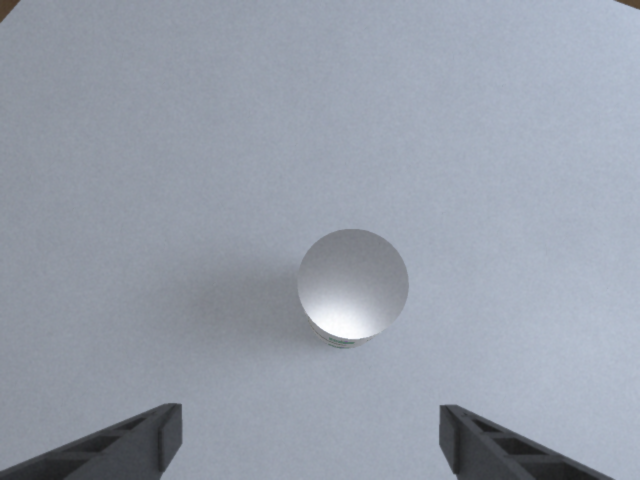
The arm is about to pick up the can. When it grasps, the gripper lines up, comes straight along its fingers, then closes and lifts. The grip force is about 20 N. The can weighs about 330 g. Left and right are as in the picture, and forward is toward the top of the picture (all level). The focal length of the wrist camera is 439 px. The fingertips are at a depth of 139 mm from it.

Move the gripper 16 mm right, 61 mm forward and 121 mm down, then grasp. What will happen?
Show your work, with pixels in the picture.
Open fingertips: (279, 294) and (409, 294)
Their height above the table: 108 mm
Way in: clear.
The fingers overlap it by 18 mm from their tips.
Width at the pads: 65 mm
Once gripped, the pads press on it about 5° from head-on.
Weight: about 330 g
Center of mass: (348, 297)
The pads can hold that.
Answer: It's held firmly, and lifts cleanly.
